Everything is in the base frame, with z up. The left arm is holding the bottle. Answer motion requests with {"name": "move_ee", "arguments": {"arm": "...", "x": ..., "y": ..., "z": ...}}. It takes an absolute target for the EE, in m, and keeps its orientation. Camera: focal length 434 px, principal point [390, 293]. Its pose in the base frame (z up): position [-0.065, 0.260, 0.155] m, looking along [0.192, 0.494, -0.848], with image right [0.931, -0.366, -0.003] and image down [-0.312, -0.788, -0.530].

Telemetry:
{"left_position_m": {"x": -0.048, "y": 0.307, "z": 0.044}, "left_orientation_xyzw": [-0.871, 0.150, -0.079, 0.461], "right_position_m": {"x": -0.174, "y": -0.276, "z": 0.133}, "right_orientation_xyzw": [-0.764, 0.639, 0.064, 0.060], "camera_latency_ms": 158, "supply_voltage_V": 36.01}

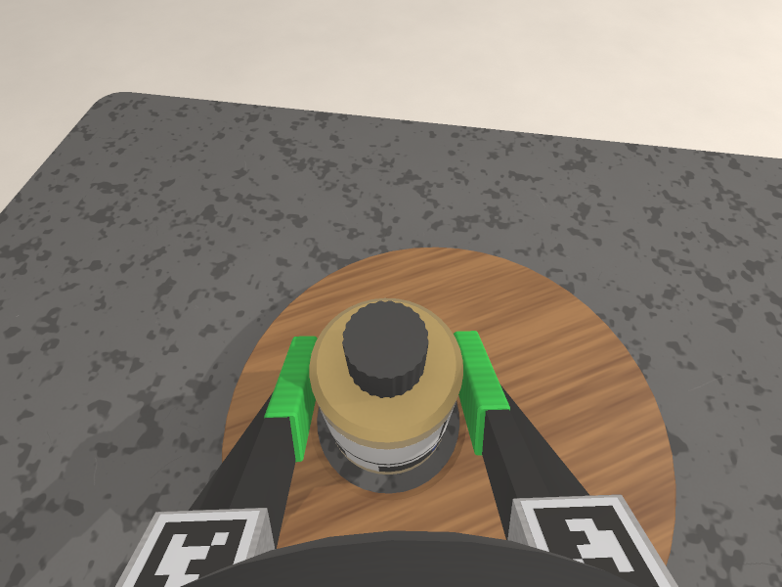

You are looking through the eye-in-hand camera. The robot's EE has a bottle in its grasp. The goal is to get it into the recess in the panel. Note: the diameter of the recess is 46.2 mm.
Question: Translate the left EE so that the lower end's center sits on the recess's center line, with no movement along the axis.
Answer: {"name": "move_ee", "arguments": {"arm": "left", "x": -0.048, "y": 0.307, "z": 0.044}}
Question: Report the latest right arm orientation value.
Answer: [-0.764, 0.639, 0.064, 0.060]
